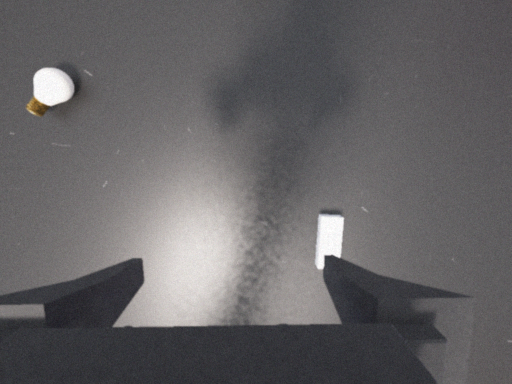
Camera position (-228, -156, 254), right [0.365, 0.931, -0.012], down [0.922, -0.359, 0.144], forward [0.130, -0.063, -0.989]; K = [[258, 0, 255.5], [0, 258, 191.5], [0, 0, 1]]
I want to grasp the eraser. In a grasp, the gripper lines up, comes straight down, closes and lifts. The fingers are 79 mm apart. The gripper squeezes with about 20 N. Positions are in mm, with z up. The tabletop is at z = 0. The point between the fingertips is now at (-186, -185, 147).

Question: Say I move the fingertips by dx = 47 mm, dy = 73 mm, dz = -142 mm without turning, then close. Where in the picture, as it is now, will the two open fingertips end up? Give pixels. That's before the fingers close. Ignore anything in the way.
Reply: (293, 223) and (373, 221)

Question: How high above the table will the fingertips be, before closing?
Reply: 5 mm

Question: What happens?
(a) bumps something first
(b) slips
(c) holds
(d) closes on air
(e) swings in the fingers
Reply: c
